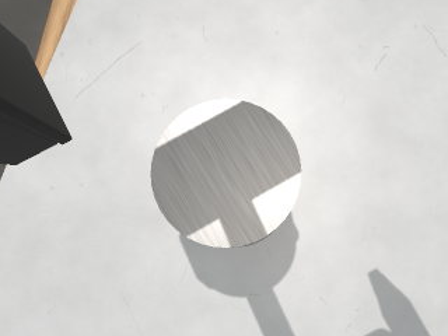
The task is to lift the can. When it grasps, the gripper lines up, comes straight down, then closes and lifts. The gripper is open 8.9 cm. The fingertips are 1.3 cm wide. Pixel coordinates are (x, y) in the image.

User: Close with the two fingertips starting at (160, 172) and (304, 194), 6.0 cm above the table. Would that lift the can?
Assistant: Yes.
